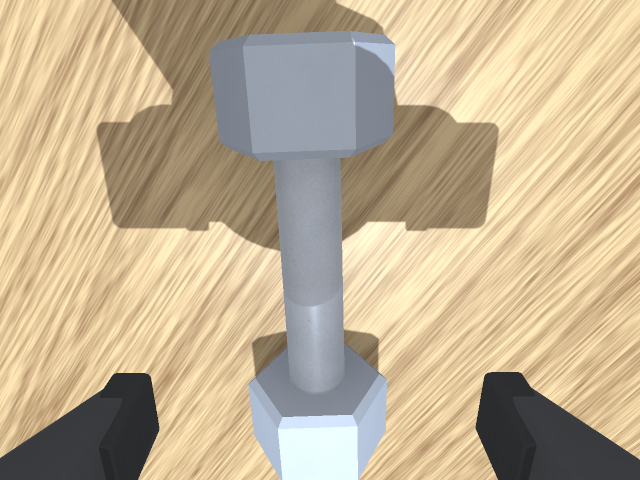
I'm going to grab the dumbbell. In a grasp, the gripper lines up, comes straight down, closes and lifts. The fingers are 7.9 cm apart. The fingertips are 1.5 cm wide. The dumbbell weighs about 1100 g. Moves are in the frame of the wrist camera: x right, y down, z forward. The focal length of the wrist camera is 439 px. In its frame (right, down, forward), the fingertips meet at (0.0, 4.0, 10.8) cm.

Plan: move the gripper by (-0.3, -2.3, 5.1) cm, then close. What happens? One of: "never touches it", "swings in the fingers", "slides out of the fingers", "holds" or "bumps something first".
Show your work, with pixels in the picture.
Open fingertips: (199, 285) and (418, 285)
Their height above the table: 4.2 cm
Way in: clear.
Between the pads: nothing. They close 0.4 cm short of it.
Answer: never touches it

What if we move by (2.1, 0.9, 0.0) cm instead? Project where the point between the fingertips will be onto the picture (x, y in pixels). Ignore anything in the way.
(402, 440)

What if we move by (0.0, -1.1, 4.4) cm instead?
(318, 323)
